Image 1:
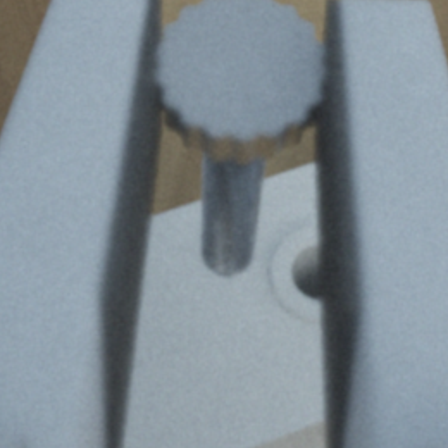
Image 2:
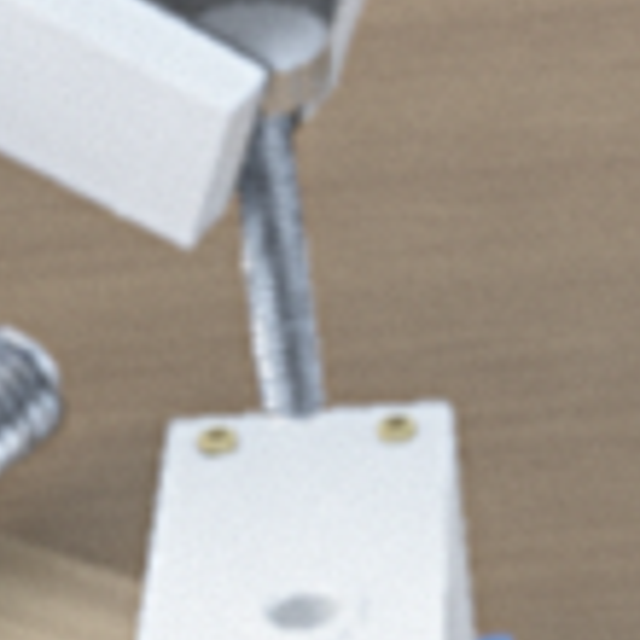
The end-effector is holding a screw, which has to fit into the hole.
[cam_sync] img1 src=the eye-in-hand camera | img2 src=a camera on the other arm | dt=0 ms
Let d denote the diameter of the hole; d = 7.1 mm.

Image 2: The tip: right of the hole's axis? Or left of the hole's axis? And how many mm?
right, 2 mm
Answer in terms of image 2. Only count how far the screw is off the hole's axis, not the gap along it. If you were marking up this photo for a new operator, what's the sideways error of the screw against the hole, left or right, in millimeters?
Right, 2 mm
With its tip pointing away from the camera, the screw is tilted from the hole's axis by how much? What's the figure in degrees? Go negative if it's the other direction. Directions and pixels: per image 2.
1.7
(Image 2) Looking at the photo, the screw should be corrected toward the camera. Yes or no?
Yes
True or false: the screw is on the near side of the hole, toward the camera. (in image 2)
False
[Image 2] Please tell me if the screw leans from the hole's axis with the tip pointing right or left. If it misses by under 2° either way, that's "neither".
neither
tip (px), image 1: (227, 252)
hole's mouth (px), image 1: (320, 270)
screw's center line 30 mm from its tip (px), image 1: (237, 119)
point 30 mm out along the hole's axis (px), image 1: (342, 165)
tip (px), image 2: (294, 409)
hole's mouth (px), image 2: (302, 607)
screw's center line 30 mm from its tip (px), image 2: (261, 135)
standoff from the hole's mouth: 15 mm
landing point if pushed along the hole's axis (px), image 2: (312, 538)
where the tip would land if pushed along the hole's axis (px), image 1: (225, 300)
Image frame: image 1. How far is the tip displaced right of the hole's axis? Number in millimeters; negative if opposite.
-11
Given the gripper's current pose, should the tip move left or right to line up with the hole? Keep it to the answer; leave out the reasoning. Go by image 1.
right
